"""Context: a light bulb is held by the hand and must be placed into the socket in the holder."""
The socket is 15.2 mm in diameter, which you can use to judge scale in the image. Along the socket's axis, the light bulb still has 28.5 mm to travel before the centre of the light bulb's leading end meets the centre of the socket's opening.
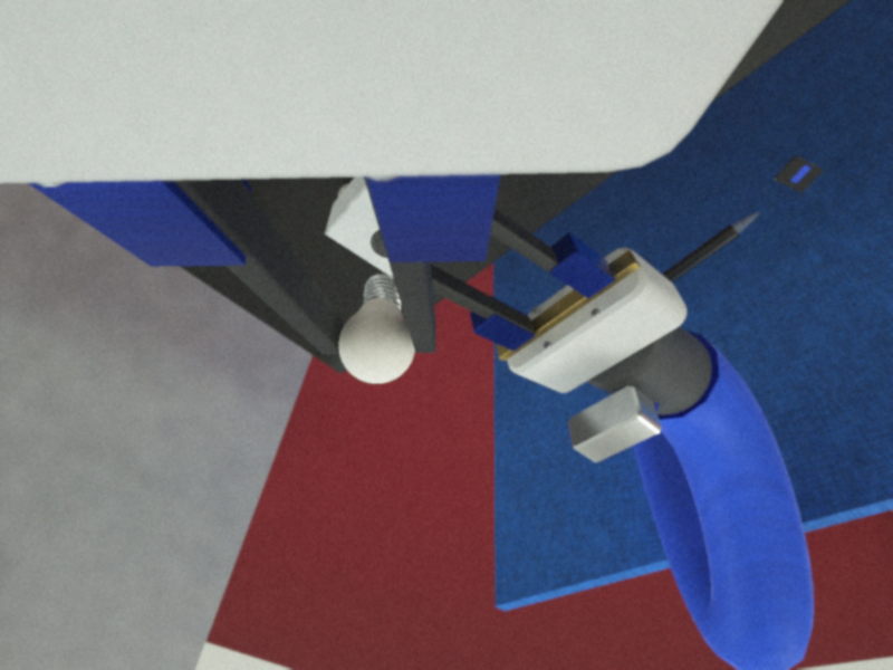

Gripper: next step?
It's lined up and straight, so push it straight in.

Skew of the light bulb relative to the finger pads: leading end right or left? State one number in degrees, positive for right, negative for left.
0
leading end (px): (384, 287)
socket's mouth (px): (388, 243)
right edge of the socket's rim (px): (406, 246)
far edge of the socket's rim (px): (386, 258)
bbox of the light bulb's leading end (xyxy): [366, 273, 402, 301]
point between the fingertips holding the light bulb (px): (379, 337)
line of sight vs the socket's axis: 35°
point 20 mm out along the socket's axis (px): (385, 273)
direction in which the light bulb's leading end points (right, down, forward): [0.00, -0.72, 0.69]
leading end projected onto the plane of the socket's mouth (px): (389, 243)
